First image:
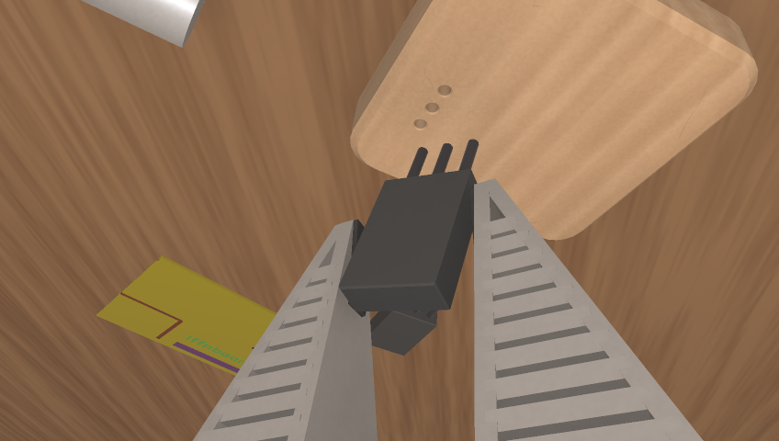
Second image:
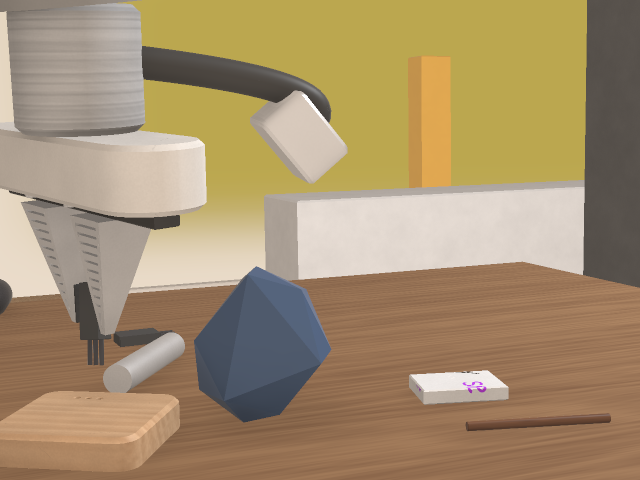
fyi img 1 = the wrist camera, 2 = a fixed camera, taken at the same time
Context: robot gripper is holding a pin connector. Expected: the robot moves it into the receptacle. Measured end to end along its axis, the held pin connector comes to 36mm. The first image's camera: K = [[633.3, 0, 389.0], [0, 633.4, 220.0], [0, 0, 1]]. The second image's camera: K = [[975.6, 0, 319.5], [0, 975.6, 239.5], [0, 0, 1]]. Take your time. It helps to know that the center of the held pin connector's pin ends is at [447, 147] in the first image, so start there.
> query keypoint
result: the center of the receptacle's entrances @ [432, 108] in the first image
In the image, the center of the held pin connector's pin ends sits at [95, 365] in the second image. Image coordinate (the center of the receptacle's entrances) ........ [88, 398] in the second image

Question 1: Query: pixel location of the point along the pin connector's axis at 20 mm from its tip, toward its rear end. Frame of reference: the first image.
[419, 224]
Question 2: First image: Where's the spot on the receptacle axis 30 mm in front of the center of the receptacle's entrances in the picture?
[423, 220]
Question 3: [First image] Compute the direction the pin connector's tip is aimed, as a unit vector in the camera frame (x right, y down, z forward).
[0.29, -0.71, 0.64]
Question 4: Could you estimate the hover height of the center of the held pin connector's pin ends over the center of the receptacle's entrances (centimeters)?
1.50
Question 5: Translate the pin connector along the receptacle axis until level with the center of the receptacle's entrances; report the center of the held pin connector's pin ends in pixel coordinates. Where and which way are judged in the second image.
[97, 399]
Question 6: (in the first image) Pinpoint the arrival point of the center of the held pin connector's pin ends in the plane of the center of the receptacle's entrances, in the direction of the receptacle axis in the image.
[450, 95]
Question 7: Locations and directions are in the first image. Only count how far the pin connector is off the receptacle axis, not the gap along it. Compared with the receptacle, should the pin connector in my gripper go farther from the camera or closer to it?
It should go farther from the camera.
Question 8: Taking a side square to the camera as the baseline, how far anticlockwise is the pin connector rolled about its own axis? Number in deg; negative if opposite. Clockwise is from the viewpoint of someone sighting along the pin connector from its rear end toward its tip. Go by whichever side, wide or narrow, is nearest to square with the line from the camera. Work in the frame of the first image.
+36
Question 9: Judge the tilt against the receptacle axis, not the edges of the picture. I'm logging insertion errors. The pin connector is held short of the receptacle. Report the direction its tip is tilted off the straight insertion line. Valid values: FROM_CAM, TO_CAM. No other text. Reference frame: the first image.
FROM_CAM
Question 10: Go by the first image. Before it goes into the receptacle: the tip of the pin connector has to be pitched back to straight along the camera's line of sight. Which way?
Toward the lens
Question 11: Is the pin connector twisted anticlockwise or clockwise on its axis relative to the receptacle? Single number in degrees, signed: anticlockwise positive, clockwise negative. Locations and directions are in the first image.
-39
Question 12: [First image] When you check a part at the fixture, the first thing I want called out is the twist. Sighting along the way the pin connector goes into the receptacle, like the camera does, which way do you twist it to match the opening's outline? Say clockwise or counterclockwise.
counterclockwise
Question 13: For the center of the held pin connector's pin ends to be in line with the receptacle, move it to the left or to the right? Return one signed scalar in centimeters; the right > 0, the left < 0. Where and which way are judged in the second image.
-0.37
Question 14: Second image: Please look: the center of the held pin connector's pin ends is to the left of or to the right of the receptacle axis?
Right
